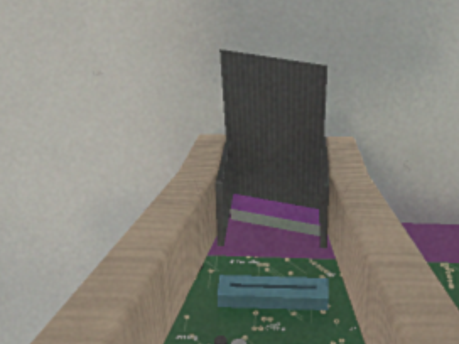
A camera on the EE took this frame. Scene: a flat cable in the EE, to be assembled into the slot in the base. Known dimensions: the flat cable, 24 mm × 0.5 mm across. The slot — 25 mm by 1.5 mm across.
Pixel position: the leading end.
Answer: (275, 226)
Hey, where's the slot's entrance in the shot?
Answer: (273, 285)
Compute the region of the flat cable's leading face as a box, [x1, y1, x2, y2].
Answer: [232, 218, 318, 235]
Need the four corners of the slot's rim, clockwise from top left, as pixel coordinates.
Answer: (230, 282), (316, 285), (316, 288), (230, 286)
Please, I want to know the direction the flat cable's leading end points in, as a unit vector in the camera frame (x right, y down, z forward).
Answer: [-0.01, 0.74, 0.68]
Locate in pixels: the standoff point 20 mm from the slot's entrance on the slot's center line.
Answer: (274, 232)
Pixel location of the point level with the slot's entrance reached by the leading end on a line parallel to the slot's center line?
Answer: (273, 302)
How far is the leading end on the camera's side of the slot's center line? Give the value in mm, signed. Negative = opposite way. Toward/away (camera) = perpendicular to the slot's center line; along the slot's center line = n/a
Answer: +6.8
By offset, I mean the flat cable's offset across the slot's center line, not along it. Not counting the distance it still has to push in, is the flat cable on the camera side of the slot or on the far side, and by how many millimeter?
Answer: On the camera side, 6.8 mm.
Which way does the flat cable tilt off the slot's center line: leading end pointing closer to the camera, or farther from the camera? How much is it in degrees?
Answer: farther, 9.9°
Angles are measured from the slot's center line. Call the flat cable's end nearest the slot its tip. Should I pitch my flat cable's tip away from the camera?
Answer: No.
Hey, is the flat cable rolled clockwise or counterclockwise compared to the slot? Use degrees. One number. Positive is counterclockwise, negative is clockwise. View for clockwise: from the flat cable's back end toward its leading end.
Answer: -12.7
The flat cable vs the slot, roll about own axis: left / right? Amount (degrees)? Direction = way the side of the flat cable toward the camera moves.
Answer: left, 12.7°
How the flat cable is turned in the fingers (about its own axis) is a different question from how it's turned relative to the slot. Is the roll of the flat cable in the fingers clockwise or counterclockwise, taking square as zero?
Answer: clockwise
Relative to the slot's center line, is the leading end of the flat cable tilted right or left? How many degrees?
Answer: right, 1.2°
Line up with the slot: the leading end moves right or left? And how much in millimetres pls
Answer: left, 0.1 mm
